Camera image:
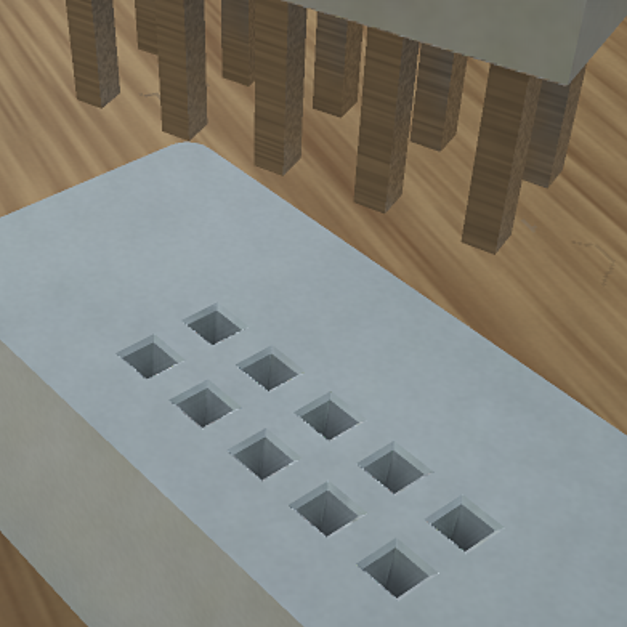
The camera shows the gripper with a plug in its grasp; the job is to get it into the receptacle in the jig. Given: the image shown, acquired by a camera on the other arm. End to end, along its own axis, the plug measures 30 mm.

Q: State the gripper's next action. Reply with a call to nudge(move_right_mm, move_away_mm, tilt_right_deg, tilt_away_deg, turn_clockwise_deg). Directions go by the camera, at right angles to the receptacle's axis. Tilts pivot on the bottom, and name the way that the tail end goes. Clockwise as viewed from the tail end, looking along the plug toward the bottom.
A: nudge(2.7, -0.4, 4, 4, 16)

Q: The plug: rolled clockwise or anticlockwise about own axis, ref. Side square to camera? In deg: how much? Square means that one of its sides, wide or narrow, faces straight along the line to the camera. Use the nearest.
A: Clockwise, 30°
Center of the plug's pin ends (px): (306, 132)
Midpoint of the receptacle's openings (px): (297, 434)
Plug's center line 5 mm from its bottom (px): (309, 72)
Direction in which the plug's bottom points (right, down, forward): [0.08, 0.66, 0.75]
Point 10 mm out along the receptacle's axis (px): (310, 350)
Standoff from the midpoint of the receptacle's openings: 30.2 mm
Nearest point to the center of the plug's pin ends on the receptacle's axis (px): (343, 140)
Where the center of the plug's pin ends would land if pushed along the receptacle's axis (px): (267, 427)
